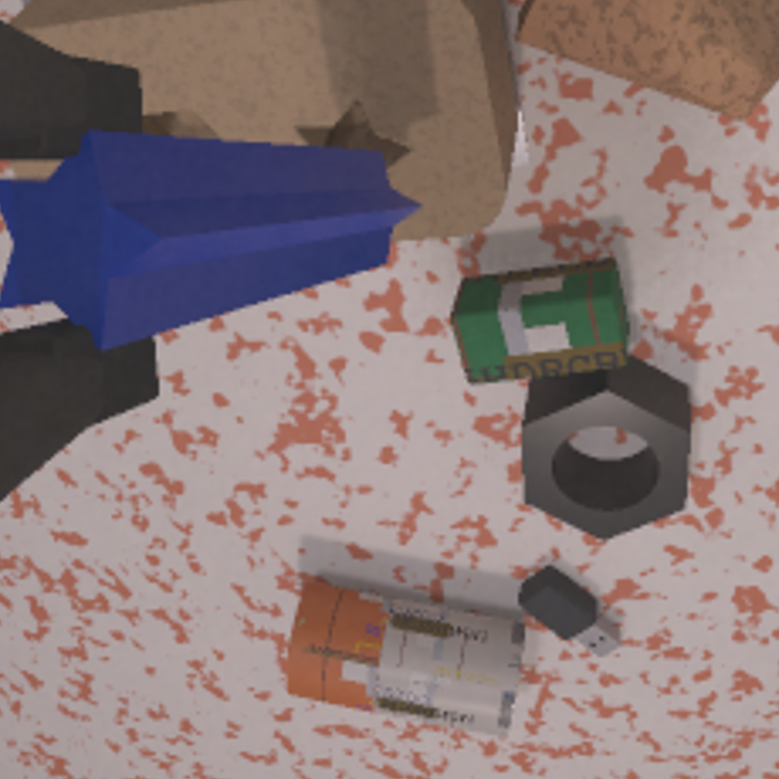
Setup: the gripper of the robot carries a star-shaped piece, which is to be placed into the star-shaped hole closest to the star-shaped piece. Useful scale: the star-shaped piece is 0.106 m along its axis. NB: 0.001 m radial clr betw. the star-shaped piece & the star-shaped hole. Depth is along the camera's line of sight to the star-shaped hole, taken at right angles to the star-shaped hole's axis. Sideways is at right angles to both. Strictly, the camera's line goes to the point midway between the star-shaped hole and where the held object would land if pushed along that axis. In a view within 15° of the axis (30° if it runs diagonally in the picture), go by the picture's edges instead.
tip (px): (366, 208)
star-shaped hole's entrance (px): (351, 155)
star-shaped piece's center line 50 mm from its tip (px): (269, 219)
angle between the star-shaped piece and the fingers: 0 degrees
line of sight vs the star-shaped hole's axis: 35 degrees
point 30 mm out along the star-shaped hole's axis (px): (316, 247)
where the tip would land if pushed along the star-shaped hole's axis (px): (385, 153)
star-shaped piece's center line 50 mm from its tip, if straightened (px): (304, 402)
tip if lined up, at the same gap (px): (330, 210)
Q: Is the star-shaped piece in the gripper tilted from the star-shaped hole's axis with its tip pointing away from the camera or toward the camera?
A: away
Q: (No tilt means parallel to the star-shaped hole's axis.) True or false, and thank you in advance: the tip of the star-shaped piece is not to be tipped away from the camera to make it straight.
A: True
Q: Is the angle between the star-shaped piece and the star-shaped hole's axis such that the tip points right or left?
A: right
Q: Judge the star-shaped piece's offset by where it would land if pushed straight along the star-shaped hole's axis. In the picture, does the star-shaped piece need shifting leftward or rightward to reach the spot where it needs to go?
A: It needs shifting leftward.
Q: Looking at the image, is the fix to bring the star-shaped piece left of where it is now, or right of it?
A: The fix is to bring it left.
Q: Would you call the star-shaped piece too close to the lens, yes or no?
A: Yes
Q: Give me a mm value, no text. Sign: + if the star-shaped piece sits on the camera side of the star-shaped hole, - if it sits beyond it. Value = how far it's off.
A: 3.4
